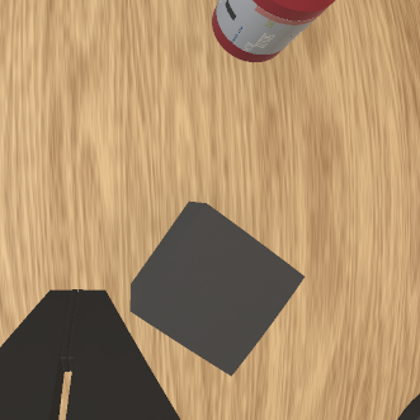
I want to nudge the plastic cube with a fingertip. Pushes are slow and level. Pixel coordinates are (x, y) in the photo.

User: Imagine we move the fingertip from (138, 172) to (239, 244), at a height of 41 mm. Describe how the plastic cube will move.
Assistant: It slides, and turns clockwise by about 50° (seen from above).
